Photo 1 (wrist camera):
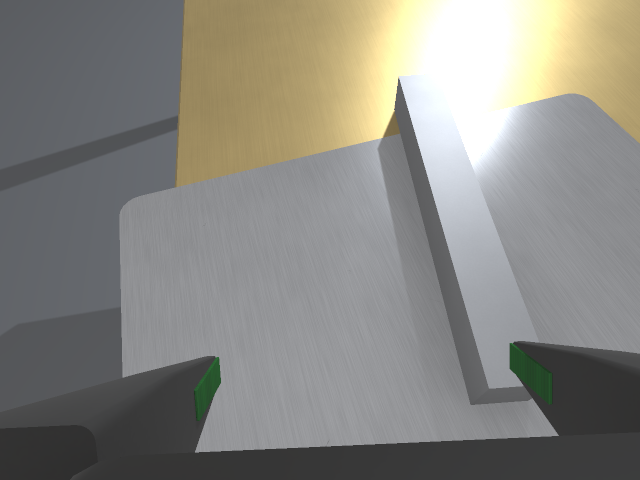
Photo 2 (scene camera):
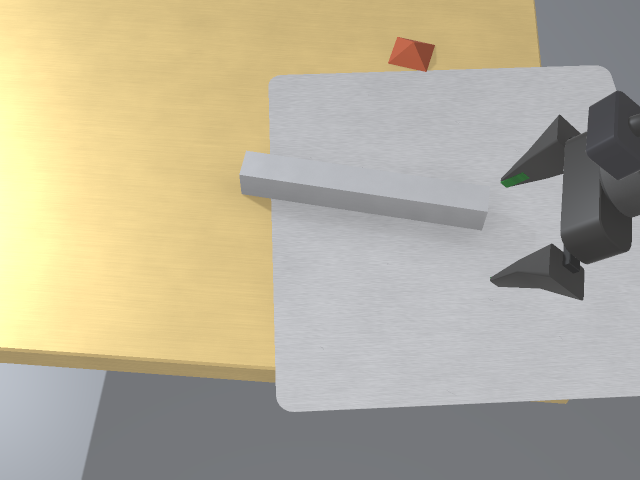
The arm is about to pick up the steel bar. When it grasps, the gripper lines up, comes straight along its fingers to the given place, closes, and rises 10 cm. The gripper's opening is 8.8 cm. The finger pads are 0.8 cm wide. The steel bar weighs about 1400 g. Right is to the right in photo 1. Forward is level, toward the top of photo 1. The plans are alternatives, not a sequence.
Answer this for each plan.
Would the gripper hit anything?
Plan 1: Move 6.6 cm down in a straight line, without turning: No.
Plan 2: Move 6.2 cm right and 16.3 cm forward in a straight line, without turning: No.
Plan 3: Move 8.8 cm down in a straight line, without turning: Yes.
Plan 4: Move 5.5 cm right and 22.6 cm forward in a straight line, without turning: No.
